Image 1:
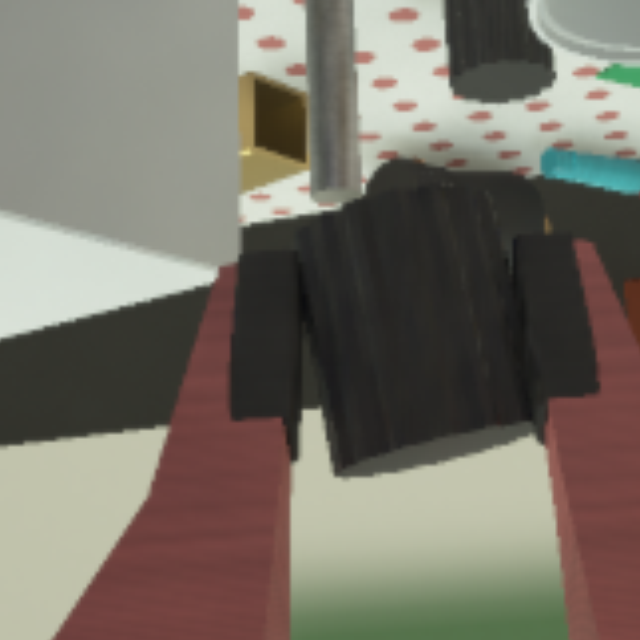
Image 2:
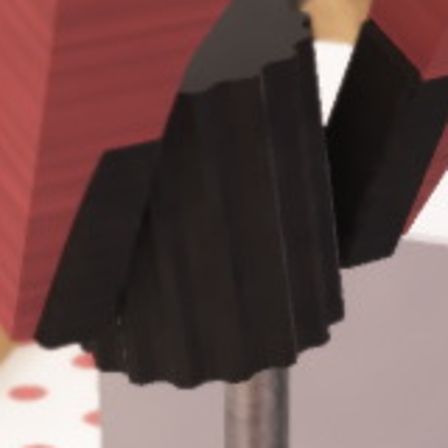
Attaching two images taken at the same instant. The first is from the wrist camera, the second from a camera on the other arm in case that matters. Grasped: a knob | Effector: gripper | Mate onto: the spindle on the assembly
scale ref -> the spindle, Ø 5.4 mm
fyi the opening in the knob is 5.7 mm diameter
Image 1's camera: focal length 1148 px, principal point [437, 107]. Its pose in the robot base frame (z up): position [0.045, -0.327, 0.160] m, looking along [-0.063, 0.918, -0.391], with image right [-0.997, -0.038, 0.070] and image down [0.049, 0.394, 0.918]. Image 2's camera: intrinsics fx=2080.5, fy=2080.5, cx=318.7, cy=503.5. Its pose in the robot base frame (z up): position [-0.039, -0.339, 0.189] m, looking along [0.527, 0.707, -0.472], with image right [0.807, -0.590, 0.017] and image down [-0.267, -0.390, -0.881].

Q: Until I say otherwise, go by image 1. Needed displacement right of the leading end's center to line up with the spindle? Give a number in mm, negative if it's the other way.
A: -5.6
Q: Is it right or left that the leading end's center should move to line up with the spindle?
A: left
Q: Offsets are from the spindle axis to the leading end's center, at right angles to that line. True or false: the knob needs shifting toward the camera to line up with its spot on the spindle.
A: False
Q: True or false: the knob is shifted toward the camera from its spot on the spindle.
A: True
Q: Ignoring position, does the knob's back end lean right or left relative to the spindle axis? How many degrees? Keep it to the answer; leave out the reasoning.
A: right, 9 deg
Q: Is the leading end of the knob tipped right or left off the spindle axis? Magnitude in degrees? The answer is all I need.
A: left, 9 deg
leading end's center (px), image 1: [392, 223]
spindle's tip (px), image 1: [336, 197]
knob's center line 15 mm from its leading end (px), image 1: [425, 370]
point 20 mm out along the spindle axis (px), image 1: [343, 394]
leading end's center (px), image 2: [211, 319]
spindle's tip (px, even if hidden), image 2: [257, 339]
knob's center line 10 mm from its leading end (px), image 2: [193, 202]
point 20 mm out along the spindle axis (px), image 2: [258, 96]
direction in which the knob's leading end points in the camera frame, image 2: [0.11, 0.83, 0.55]
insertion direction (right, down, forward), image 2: [-0.02, 0.88, 0.47]
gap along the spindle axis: 3.7 mm
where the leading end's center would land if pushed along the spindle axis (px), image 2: [212, 364]
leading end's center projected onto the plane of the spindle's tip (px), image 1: [390, 188]
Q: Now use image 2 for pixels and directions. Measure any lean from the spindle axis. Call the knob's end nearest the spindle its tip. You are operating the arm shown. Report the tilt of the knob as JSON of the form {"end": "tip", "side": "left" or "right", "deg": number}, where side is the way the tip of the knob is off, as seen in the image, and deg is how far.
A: {"end": "tip", "side": "right", "deg": 7}
